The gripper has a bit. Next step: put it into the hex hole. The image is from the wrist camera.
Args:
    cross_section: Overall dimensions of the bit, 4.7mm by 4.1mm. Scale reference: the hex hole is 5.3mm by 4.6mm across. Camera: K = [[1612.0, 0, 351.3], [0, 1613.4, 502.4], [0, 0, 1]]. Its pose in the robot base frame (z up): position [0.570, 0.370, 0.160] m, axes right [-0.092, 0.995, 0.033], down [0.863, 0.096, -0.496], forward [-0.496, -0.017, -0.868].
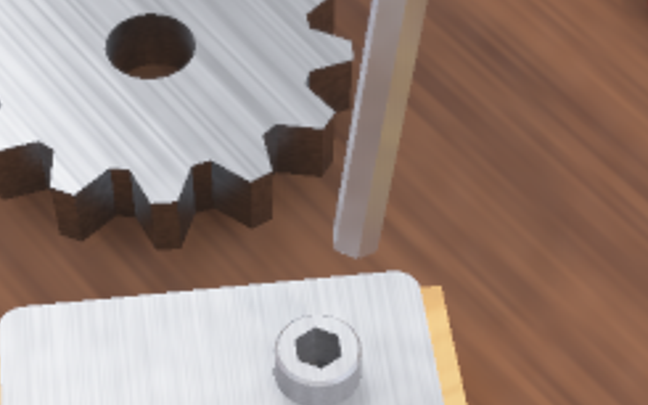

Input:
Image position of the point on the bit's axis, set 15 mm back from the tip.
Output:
(377, 118)

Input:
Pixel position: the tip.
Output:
(354, 244)

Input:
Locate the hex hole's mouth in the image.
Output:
(318, 347)

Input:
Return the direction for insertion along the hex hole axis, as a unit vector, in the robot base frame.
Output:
[0.00, 0.00, -1.00]

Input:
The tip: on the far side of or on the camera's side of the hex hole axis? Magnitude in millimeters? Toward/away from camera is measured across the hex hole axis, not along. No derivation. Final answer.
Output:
3.6 mm to the far side

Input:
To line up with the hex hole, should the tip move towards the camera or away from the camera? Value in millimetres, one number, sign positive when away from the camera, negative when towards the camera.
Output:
-3.6

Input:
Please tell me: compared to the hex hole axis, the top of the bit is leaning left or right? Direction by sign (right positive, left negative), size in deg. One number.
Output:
5.8

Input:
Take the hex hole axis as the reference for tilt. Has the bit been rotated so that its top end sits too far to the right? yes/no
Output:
yes

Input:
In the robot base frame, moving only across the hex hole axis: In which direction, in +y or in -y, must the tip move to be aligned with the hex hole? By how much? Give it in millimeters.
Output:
2.9 mm -y

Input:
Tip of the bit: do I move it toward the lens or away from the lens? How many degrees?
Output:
Away from the lens, 9.6°

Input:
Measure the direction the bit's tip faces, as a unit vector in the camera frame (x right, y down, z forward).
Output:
[-0.14, 0.63, 0.77]

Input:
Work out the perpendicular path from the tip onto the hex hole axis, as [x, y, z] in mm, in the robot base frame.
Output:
[3.8, -2.9, 0.0]

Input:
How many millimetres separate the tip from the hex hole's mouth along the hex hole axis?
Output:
12.3 mm

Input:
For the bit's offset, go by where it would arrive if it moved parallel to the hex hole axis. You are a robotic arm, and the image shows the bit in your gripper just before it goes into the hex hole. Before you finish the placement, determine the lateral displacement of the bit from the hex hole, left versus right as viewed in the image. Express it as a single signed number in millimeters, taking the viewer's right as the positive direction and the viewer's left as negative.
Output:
+3.2 mm

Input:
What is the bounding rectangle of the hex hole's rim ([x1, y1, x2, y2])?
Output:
[294, 327, 341, 367]
